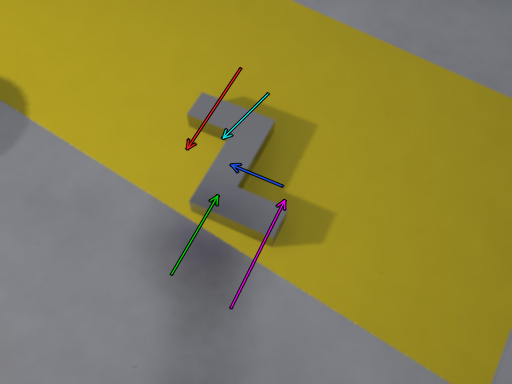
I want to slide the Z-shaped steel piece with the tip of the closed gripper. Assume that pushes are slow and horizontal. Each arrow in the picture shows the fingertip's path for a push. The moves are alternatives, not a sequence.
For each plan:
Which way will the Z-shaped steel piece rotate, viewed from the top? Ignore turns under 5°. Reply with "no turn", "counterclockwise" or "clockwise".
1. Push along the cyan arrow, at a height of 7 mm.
counterclockwise
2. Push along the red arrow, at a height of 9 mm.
counterclockwise
